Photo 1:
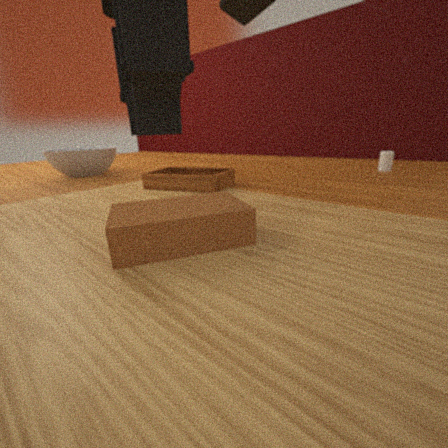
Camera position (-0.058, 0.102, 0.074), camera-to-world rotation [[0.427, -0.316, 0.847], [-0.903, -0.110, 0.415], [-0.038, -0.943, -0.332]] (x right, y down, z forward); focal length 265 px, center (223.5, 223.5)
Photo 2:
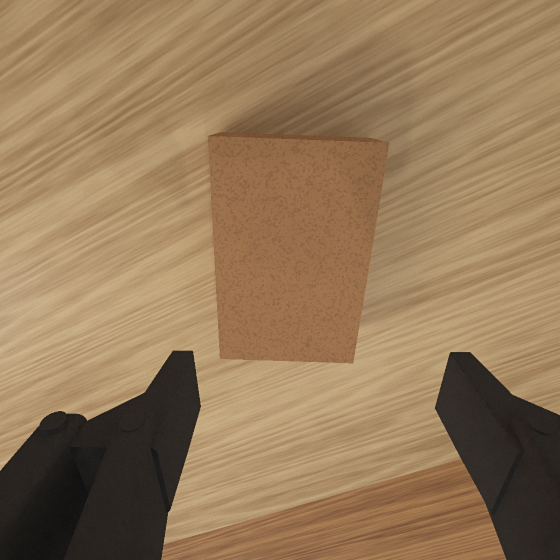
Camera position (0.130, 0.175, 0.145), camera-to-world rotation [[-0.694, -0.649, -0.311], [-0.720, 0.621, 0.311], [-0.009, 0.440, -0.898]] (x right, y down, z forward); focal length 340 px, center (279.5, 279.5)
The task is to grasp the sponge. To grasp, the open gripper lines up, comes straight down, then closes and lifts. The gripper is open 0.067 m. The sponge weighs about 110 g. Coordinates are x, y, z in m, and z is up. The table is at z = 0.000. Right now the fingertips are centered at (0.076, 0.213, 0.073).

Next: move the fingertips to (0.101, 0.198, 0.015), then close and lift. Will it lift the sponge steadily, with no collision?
Yes.

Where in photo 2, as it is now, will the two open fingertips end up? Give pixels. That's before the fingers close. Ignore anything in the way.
(206, 219) and (377, 219)
